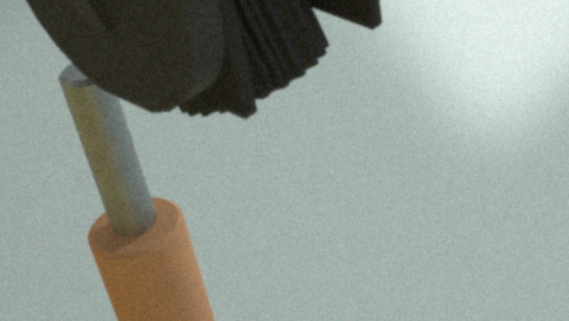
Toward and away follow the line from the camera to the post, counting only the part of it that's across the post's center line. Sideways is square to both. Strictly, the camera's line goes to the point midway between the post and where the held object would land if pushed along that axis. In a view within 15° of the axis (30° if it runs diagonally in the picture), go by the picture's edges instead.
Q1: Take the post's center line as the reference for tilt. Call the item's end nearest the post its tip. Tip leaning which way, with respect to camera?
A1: Toward the camera.
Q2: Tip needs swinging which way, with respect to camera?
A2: Away from the camera.
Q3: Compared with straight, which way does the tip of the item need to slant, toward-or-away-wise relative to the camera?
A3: Away from the camera
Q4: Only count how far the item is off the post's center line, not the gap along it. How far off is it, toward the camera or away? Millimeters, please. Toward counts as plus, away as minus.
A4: +27.6 mm
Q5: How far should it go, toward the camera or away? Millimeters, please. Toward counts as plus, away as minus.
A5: -27.6 mm
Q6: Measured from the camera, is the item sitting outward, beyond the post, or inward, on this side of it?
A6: Inward
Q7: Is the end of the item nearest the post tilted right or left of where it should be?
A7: right
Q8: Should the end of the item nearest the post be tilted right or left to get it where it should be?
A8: left
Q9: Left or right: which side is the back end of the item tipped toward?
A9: Left
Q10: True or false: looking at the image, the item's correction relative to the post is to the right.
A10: False
